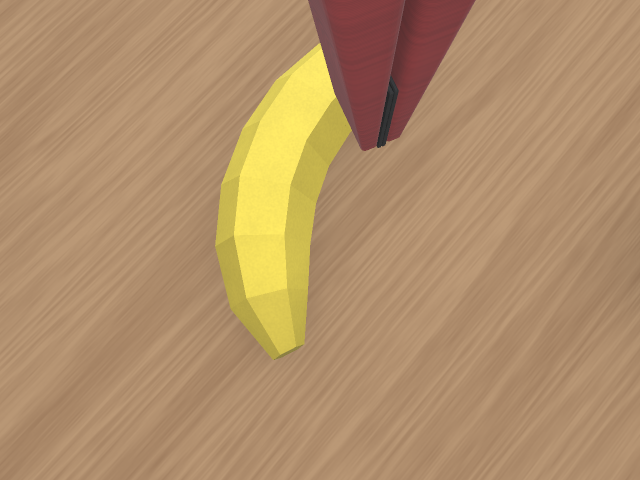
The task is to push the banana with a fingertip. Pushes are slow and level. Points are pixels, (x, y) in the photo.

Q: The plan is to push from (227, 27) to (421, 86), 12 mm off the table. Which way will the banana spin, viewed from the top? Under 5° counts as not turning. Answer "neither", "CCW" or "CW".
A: CW
